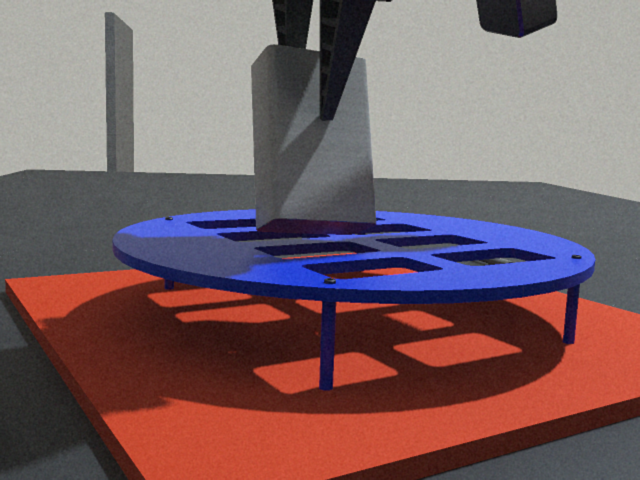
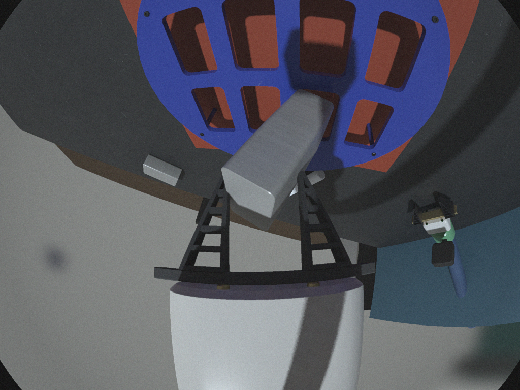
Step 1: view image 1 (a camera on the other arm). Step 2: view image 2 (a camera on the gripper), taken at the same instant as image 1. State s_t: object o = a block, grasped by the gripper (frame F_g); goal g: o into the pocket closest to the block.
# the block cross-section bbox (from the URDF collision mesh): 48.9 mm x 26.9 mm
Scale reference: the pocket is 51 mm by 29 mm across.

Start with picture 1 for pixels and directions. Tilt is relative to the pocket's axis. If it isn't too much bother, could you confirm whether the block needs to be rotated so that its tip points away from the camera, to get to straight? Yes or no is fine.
Yes
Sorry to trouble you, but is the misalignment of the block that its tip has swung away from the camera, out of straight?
No
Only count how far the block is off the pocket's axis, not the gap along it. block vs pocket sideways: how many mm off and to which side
1 mm, left
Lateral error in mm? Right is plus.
-1 mm
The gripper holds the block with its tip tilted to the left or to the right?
The tip is tilted to the right.
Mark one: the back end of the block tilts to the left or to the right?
left
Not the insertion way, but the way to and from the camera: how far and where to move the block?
6 mm closer to the camera
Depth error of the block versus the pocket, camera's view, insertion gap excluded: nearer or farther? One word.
farther
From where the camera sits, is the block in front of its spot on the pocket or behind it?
behind
